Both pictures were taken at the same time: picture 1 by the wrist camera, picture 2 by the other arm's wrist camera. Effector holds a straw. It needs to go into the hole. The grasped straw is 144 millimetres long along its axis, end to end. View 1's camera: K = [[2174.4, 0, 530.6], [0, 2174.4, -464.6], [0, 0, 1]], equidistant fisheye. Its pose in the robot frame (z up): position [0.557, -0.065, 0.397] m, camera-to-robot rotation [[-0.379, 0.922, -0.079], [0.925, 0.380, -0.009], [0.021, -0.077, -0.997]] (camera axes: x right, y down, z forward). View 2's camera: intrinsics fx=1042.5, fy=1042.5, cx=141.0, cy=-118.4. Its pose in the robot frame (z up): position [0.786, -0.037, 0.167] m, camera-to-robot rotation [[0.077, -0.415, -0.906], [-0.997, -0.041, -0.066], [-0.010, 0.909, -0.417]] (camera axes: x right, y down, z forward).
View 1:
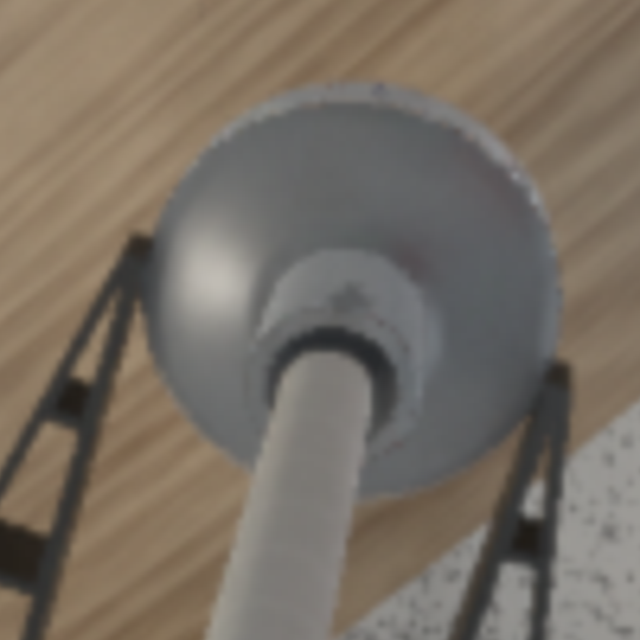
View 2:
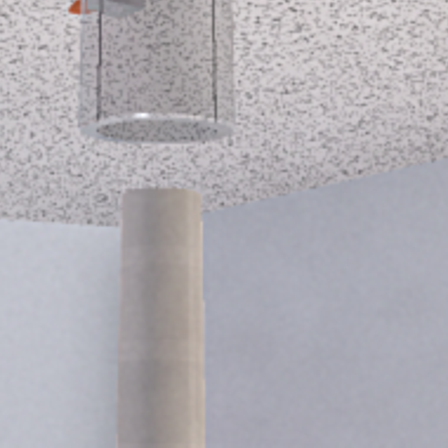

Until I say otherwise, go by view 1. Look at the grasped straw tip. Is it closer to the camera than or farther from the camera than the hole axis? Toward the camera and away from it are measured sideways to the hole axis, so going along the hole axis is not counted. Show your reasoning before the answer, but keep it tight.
View 1: tip at [326, 393], hole at [331, 389]
View 2: tip at [161, 196], hole at [156, 131]
Let g be the gap along the axis, d the offset away from view 1's camera, and s the offset to the right in view 1
s ≈ -0.5 mm
In view 1 it looks 0.6 mm out along the axis: 0.3 g + 0.95 d = 0.6
In view 2 it looks 8.5 mm out along the axis: 0.98 g - 0.17 d + 0.01 s = 8.5
Solving: g = 8.3 mm, d = -2.0 mm
Answer: closer
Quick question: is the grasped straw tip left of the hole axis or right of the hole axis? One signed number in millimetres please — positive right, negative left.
-0.5
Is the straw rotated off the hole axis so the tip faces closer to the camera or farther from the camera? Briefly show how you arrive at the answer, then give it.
If it were straight, the straw would be seen about 17° from end-on
It's seen about 23° from end-on
Its tail end leans 23 - 17 = 6° farther from the camera, so its tip points closer to the camera
Answer: closer
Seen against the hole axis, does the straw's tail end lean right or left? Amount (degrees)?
0 degrees
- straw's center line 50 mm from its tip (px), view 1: [281, 583]
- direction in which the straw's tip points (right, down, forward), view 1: [0.00, 0.00, 1.00]
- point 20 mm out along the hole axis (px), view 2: [156, 288]
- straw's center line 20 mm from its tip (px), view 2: [161, 357]
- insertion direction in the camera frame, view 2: [0.01, -0.92, 0.40]
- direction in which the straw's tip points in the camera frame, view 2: [0.01, -0.87, 0.49]
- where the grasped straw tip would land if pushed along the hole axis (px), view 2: [161, 134]
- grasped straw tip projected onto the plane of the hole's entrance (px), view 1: [331, 373]
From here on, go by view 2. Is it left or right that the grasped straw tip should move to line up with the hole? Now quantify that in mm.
left, 0.6 mm
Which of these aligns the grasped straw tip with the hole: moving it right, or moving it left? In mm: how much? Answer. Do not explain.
left, 0.6 mm
